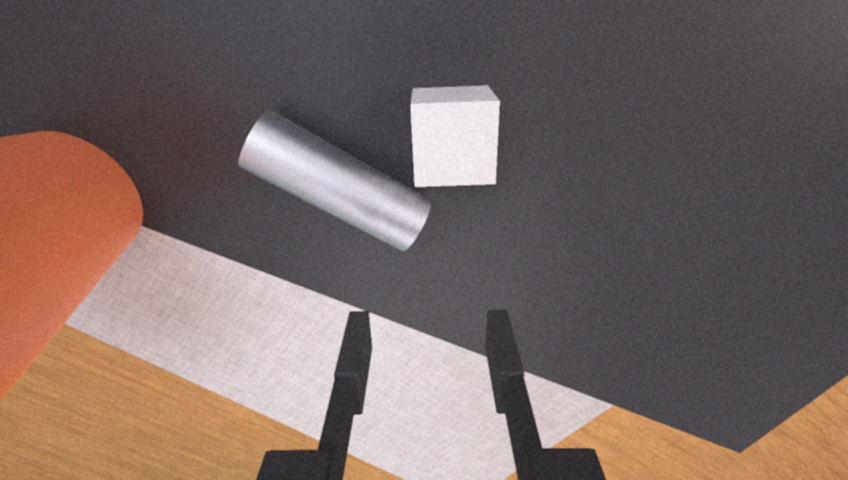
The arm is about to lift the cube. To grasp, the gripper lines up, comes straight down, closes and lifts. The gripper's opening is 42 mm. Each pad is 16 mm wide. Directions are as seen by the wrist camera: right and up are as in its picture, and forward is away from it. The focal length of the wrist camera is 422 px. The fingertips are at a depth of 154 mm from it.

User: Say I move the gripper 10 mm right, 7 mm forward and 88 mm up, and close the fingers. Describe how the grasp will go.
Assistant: It's held firmly, and lifts cleanly.

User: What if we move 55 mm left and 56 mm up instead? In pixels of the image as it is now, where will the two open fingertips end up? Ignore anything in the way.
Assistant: (221, 177) and (336, 175)
